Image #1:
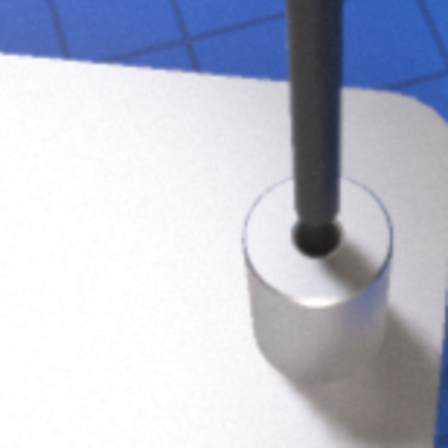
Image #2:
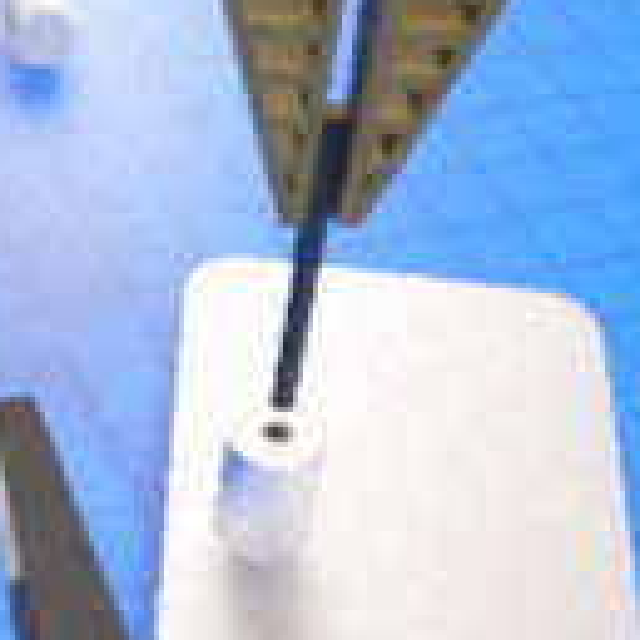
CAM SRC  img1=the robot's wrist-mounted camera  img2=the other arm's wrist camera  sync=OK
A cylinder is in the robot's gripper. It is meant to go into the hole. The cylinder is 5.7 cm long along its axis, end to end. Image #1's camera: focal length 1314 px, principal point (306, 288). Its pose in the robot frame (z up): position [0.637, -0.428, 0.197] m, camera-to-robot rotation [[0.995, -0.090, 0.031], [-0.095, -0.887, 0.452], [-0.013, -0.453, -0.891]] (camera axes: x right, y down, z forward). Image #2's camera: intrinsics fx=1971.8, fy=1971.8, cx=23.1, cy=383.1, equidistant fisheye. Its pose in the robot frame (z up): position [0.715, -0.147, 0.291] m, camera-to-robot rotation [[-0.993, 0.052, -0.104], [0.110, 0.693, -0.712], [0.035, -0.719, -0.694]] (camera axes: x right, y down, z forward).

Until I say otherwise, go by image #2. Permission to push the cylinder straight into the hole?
Yes. It's lined up and straight, so push it straight in.
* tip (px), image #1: (317, 207)
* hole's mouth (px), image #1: (317, 235)
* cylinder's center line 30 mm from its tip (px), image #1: (314, 26)
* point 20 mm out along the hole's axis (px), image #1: (316, 132)
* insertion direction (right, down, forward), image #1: [0.01, 0.45, 0.89]
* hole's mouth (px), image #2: (277, 431)
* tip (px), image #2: (282, 404)
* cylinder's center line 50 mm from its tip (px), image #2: (326, 148)
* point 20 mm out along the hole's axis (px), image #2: (293, 338)
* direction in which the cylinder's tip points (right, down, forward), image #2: [-0.04, 0.72, 0.69]
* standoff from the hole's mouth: 6.1 mm
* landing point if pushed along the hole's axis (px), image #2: (277, 431)
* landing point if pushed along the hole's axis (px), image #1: (317, 235)
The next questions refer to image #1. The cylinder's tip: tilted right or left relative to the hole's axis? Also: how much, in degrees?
0°
